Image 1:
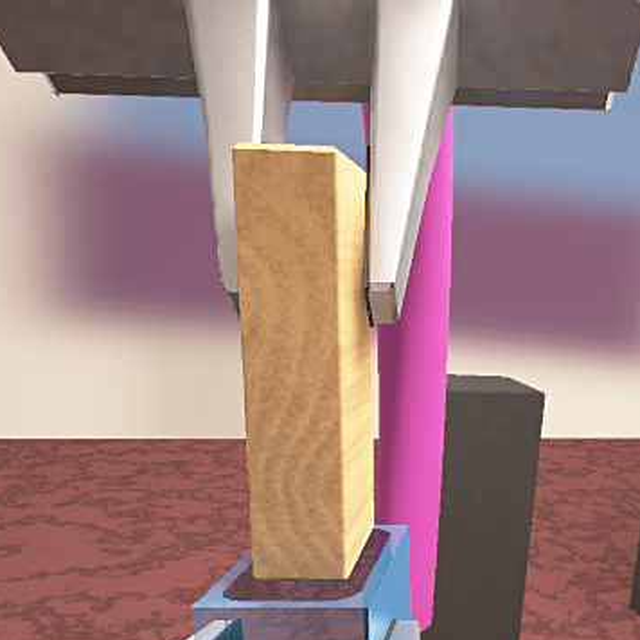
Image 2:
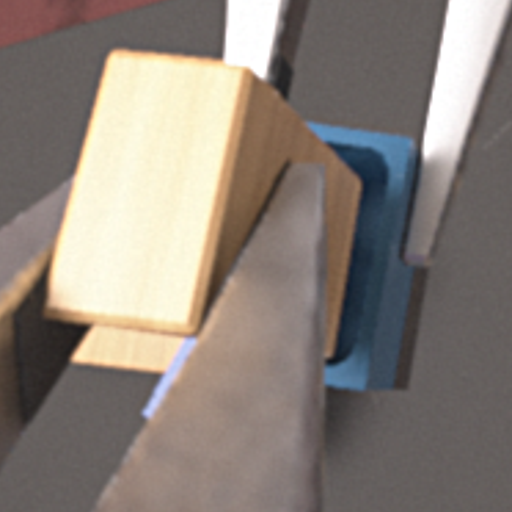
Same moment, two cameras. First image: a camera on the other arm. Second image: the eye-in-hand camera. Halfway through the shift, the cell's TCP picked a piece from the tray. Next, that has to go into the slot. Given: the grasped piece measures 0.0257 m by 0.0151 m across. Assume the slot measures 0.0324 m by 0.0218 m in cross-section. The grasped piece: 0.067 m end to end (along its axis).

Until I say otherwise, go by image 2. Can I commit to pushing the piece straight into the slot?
Not yet. Turn the piece 2° clockwise, as seen from its rear end. Then slide it straight in.

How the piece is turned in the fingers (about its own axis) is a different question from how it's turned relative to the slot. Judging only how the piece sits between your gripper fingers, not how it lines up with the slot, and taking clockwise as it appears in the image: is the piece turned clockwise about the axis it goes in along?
Yes

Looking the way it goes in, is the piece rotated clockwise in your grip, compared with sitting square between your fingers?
Yes
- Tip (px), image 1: [319, 553]
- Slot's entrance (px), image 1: [315, 560]
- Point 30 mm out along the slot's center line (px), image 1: [304, 390]
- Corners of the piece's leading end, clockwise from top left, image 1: [299, 529], [369, 530], [343, 581], [258, 580]
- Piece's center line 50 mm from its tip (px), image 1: [311, 265]
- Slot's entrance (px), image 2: [304, 245]
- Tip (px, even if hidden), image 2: [299, 260]
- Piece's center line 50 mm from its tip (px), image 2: [200, 209]
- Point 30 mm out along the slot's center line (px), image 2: [261, 217]
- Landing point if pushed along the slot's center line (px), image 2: [300, 261]
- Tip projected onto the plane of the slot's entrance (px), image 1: [319, 555]

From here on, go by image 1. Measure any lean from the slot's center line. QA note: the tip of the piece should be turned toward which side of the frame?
Right

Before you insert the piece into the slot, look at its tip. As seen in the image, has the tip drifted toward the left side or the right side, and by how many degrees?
The left side, 2 degrees
